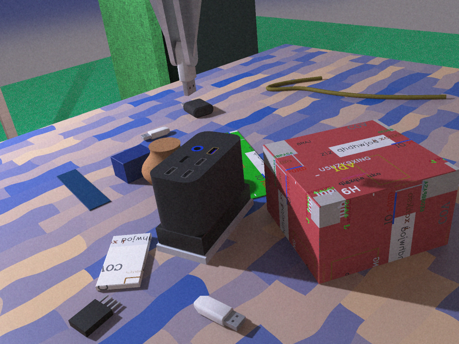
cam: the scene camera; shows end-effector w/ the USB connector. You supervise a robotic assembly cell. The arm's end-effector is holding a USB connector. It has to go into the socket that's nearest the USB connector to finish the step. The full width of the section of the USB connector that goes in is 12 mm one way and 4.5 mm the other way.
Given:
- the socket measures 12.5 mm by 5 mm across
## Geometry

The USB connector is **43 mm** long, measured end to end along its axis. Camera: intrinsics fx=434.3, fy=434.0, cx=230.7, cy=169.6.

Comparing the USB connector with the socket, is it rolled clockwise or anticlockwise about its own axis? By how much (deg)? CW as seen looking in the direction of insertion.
Hard to tell from this view: probably between 18.0 deg clockwise and 14.0 deg anticlockwise. I'd look again from closer, or from another side.
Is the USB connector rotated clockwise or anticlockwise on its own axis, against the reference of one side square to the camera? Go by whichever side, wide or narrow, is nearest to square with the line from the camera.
Clockwise
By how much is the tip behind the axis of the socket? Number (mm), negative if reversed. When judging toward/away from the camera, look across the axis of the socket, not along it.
0.0
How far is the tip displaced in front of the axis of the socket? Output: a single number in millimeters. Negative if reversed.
0.0
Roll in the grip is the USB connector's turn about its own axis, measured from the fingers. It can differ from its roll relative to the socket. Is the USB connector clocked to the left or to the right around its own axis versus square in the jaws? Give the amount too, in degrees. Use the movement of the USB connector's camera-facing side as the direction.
Hard to tell from this view: somewhere between 25.0 deg left and 7.0 deg right. I'd look again from closer, or from another side.
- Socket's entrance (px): [200, 161]
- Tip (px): [190, 93]
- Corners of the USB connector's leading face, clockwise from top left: [184, 95], [191, 90], [196, 91], [188, 96]
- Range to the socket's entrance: 38.8 cm
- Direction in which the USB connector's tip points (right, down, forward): [0.10, 0.87, 0.49]
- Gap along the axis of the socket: 63.9 mm
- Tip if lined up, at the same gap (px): [190, 93]
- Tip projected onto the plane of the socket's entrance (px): [200, 161]
